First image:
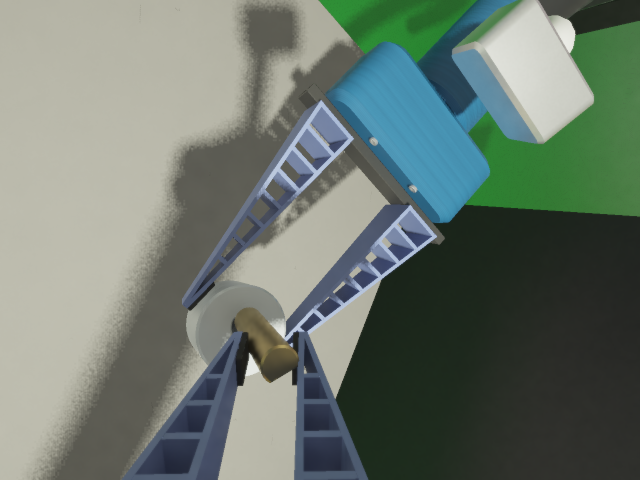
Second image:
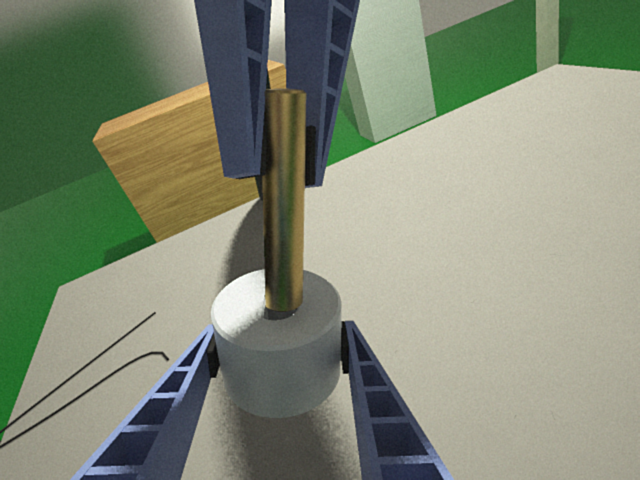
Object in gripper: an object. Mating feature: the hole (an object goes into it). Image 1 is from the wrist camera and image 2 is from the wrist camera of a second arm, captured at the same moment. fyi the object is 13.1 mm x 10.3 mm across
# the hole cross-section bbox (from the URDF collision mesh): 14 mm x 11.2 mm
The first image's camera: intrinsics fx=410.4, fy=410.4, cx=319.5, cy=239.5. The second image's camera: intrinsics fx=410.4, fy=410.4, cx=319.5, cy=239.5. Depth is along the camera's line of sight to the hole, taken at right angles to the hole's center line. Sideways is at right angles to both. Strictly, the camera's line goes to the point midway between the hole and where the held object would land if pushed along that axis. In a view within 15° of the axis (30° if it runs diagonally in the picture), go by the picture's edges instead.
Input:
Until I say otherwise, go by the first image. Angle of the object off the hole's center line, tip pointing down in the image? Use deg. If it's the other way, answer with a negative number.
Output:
-7
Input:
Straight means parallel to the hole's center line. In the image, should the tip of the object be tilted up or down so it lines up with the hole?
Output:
down
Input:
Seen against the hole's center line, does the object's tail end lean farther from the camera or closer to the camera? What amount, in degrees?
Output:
4° closer
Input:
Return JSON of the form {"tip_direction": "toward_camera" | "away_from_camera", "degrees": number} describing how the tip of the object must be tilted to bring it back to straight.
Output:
{"tip_direction": "toward_camera", "degrees": 4}
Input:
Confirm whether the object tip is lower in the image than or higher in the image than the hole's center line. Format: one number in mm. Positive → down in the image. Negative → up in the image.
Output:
-3.1
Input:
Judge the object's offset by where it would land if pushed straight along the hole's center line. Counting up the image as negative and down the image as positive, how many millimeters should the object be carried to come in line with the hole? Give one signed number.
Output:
+3.1 mm
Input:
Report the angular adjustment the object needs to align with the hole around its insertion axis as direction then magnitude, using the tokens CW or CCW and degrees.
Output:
CCW 21
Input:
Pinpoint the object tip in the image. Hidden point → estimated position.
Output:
(248, 320)
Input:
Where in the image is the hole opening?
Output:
(246, 327)
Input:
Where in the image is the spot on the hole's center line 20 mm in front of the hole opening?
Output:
(258, 334)
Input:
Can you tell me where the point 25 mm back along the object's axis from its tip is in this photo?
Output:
(257, 333)
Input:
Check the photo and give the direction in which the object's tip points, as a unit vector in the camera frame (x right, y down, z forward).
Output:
[-0.32, -0.04, 0.95]
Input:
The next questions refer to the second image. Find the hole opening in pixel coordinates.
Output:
(277, 305)
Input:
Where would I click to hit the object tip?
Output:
(282, 302)
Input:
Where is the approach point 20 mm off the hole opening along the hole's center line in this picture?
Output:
(272, 255)
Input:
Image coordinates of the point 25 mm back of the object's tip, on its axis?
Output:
(282, 231)
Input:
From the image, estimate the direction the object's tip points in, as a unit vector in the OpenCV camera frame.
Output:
[-0.03, 0.93, 0.38]
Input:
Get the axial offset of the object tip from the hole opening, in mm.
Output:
3.3
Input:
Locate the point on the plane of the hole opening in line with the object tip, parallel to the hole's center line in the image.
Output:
(283, 310)
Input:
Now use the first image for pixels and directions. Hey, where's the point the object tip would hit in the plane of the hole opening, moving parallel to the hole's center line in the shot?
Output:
(246, 319)
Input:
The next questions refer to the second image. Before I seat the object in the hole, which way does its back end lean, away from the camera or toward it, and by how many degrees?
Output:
Away from the camera, by 7 degrees.
